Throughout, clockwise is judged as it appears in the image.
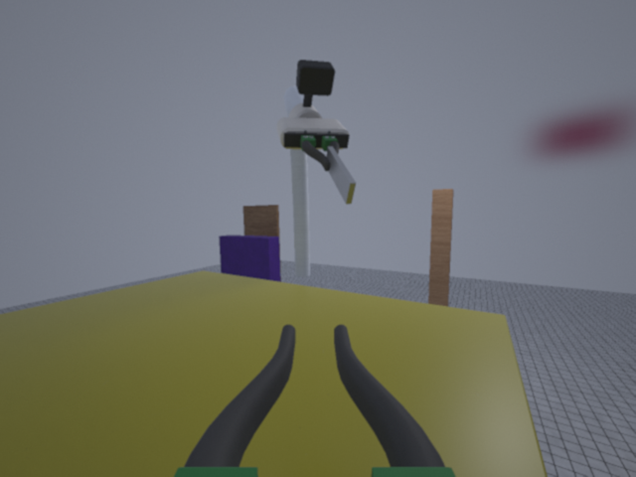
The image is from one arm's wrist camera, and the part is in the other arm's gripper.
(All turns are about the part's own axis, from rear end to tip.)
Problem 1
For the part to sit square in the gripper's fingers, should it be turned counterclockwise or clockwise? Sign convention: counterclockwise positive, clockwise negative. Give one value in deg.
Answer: 0.0
